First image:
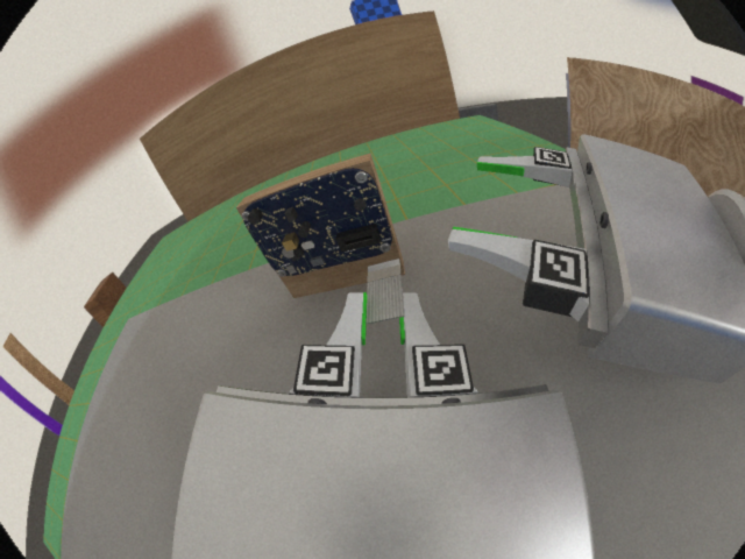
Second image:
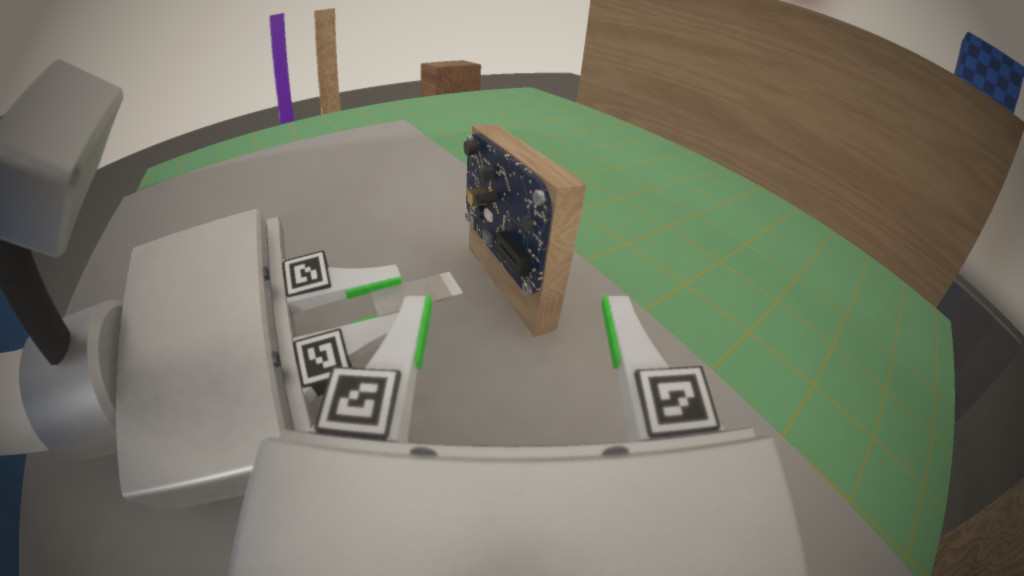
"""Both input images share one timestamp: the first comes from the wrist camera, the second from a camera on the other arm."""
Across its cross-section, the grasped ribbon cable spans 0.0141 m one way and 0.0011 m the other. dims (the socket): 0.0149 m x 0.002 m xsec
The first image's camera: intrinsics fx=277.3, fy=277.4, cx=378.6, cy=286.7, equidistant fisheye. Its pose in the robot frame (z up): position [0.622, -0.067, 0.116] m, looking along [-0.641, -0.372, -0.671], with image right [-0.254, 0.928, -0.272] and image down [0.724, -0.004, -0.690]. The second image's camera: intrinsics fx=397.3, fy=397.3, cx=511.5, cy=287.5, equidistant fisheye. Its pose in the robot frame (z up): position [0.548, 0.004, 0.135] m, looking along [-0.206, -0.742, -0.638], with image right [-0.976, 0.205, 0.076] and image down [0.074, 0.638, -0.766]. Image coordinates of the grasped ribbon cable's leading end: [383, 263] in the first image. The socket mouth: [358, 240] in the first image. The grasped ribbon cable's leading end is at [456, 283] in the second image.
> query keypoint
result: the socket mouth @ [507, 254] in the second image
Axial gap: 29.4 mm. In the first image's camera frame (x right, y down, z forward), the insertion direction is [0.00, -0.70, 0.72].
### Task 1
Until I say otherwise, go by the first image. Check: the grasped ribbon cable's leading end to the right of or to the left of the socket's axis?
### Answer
right
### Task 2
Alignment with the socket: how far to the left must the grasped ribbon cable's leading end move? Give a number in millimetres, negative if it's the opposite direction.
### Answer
12.5
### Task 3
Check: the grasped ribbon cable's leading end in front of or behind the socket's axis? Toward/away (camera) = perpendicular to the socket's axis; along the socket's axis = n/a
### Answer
in front
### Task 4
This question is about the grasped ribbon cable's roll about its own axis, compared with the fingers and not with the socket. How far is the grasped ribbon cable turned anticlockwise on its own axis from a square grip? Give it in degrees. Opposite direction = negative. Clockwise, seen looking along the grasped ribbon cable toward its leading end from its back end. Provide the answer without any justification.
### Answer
17.9
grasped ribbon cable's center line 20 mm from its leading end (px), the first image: [384, 297]
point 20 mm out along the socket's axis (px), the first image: [356, 264]
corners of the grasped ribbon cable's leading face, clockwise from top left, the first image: [367, 266], [399, 258], [399, 260], [368, 268]
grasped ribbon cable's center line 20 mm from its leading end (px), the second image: [404, 296]
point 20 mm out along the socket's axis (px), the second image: [464, 264]
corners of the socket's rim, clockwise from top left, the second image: [500, 243], [516, 262], [515, 265], [500, 247]
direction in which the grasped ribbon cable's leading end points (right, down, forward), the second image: [0.89, -0.24, 0.40]
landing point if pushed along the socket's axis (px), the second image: [525, 265]
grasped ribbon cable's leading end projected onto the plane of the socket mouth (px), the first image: [382, 227]
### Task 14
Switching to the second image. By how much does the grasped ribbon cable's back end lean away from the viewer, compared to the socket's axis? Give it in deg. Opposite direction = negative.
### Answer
0.0
